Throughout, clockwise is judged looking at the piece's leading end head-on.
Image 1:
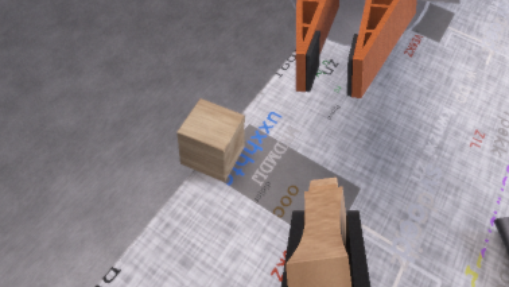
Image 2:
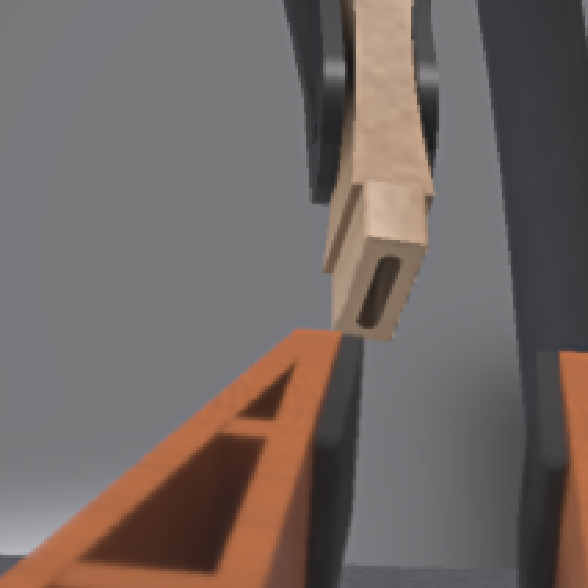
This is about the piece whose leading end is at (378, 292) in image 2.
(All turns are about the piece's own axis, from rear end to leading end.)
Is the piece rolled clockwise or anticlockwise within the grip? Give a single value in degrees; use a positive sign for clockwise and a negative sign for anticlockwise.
7
